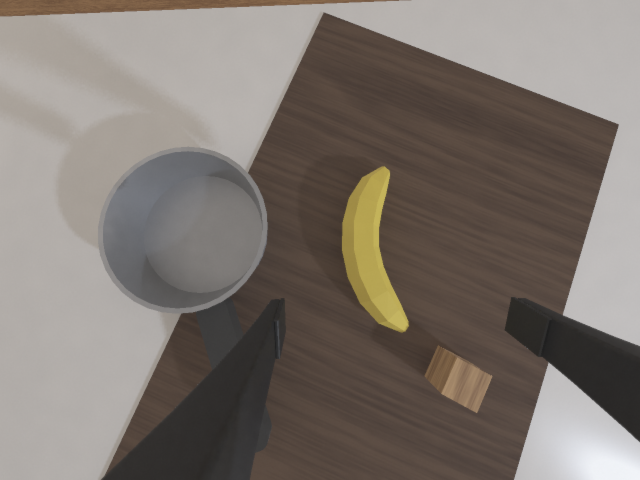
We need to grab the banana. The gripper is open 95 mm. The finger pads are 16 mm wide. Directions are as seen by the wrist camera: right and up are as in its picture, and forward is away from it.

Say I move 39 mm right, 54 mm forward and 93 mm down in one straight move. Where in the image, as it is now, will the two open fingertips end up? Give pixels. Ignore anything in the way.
(357, 431) and (502, 430)

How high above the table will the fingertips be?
34 mm

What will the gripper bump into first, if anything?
Nothing

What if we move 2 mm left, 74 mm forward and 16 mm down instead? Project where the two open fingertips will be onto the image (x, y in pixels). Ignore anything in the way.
(297, 304) and (426, 304)

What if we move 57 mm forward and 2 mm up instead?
(297, 285) and (440, 285)

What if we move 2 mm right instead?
(289, 314) and (511, 313)
